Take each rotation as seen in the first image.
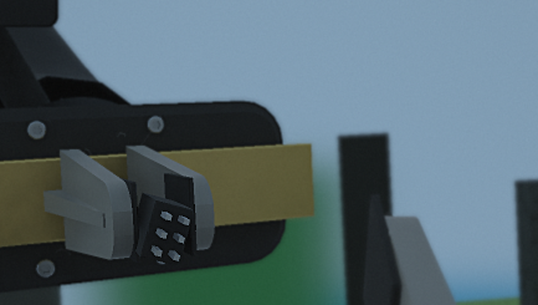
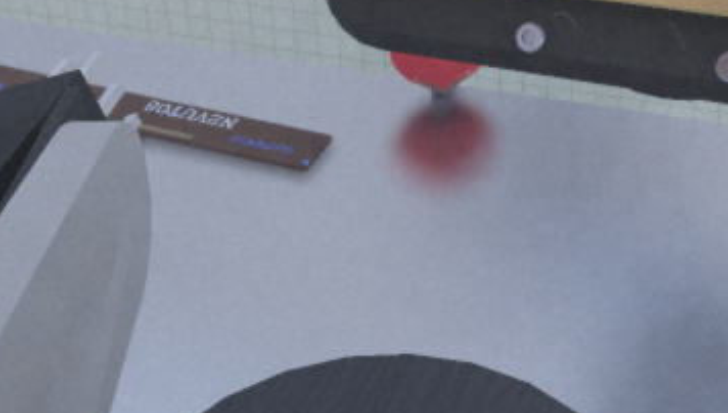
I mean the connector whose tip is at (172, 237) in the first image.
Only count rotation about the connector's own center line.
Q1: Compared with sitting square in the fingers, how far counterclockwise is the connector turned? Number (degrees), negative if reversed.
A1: -19
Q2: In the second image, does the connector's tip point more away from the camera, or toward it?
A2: away
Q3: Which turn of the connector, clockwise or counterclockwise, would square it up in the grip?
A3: counterclockwise
